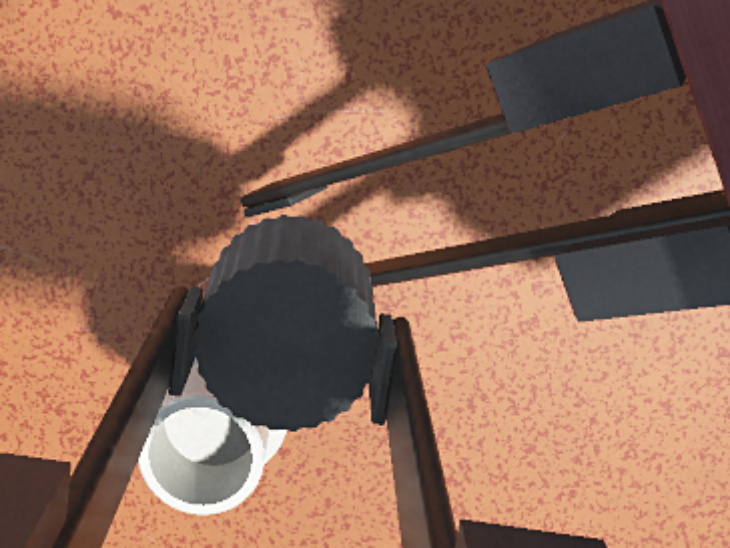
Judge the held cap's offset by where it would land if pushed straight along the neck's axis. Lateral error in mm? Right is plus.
8.8 mm
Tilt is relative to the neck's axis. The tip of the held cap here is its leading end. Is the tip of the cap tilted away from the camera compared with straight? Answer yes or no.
no
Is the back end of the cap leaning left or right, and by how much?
Right, 2°
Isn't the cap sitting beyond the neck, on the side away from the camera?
No
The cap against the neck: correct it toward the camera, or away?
away
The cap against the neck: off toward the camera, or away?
toward the camera
